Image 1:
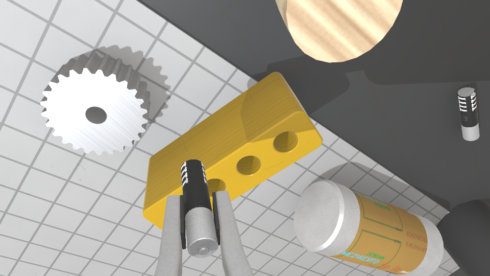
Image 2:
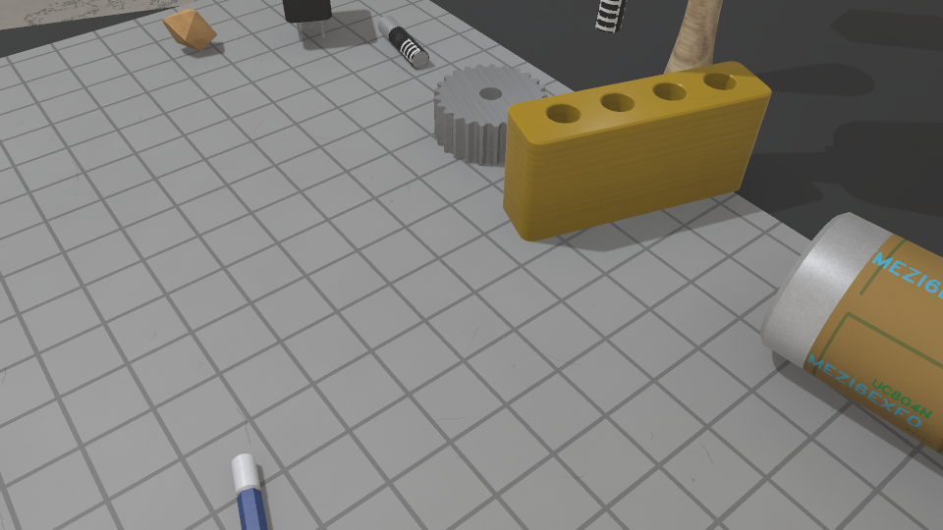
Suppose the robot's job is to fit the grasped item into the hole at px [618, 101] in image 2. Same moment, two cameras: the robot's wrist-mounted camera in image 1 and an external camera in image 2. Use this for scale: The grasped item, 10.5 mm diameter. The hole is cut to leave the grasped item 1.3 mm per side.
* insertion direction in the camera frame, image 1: [-0.16, -0.56, 0.81]
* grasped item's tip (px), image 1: [192, 168]
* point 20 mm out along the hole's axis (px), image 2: [626, 54]
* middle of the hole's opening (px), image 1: [214, 188]
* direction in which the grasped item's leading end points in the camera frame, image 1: [-0.21, -0.55, 0.80]
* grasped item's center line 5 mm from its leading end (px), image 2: [609, 15]
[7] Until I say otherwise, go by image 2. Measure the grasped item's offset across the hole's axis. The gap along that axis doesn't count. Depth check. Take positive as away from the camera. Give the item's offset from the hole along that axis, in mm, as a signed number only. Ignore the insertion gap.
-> +28.4
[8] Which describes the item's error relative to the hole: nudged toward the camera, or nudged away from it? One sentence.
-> It's nudged away from the camera.
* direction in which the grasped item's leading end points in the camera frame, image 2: [-0.06, 0.69, 0.72]
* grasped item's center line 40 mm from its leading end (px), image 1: [202, 239]
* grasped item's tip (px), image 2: [607, 27]
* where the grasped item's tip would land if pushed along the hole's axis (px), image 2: [602, 61]
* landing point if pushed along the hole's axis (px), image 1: [191, 148]
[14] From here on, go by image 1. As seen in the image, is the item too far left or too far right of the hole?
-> Too far left
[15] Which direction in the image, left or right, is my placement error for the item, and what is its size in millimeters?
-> Left, 9.6 mm
